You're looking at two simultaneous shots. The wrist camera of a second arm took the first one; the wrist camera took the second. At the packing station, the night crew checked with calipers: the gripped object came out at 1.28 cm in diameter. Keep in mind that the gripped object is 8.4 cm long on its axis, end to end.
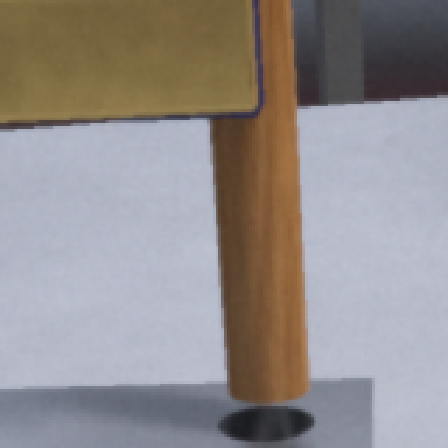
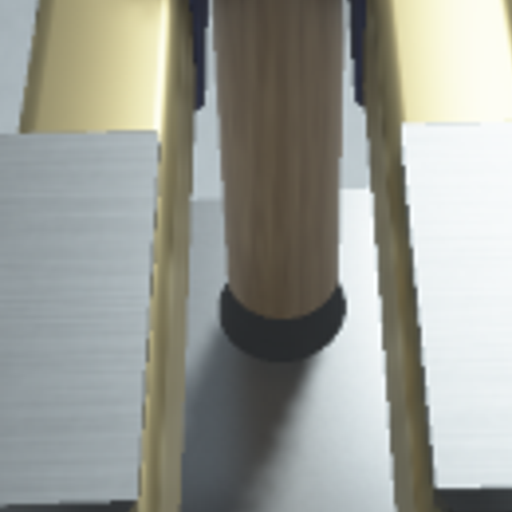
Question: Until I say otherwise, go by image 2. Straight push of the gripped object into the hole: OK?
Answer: Yes. It's lined up and straight, so push it straight in.
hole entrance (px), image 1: (266, 423)
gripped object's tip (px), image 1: (268, 388)
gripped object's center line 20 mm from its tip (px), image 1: (261, 265)
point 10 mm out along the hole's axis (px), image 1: (262, 363)
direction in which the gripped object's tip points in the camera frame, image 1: [0.08, 0.92, 0.38]
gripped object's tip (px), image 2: (283, 271)
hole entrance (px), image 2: (282, 306)
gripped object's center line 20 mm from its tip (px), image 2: (281, 157)
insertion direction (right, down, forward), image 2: [-0.02, 0.75, 0.66]
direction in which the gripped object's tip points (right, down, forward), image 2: [-0.02, 0.75, 0.66]
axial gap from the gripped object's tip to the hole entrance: 0.0059 m
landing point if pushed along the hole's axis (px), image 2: (283, 301)
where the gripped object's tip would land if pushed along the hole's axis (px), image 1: (270, 423)
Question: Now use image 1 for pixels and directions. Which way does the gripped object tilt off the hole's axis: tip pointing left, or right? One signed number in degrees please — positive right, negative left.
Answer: 0
